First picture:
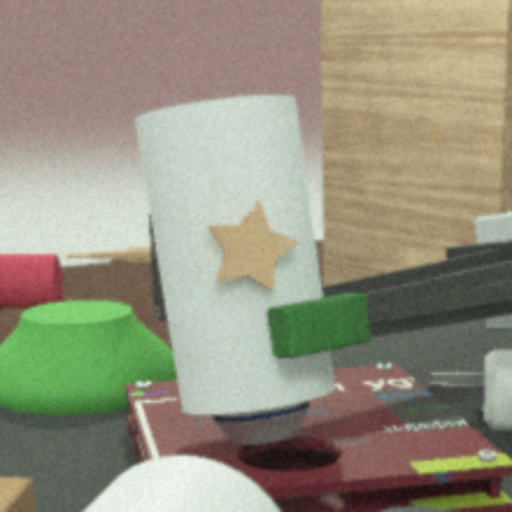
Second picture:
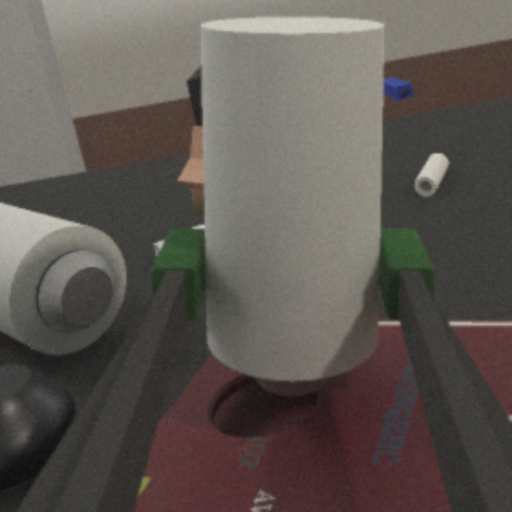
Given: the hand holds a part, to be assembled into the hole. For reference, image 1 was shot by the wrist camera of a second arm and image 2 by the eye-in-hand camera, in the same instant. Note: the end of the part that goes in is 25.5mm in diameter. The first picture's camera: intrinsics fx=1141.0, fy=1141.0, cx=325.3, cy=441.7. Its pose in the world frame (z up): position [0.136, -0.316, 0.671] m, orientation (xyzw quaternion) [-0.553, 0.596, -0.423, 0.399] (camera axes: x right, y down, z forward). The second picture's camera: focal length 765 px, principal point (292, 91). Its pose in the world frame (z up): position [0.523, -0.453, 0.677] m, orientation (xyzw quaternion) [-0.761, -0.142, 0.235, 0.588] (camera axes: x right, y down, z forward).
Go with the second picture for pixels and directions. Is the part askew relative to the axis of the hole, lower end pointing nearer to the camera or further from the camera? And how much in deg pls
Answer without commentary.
0°

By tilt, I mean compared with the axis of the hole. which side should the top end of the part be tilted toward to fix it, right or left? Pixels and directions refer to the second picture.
left

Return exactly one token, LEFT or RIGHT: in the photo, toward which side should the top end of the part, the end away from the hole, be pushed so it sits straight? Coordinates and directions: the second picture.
LEFT

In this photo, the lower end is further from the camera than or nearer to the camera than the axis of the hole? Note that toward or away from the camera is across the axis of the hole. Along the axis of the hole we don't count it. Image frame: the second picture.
Further

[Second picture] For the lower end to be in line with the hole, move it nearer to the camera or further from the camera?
Nearer
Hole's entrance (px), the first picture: (290, 453)
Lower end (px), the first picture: (264, 437)
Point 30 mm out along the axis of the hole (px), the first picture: (288, 341)
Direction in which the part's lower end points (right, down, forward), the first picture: [0.14, 0.97, 0.18]
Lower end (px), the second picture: (292, 374)
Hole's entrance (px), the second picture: (264, 399)
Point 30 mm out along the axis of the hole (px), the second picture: (238, 283)
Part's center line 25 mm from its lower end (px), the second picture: (292, 276)
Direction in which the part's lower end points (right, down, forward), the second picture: [0.00, 0.98, 0.17]
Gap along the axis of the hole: 3 mm
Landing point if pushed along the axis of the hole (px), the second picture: (294, 386)
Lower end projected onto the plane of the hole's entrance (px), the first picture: (265, 448)

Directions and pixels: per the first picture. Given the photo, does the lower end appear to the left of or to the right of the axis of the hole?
Left

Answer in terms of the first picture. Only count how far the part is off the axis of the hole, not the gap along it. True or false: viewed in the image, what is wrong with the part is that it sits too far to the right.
False

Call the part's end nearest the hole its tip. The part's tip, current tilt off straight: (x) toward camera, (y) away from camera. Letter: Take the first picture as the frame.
x

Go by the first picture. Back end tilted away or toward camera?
away
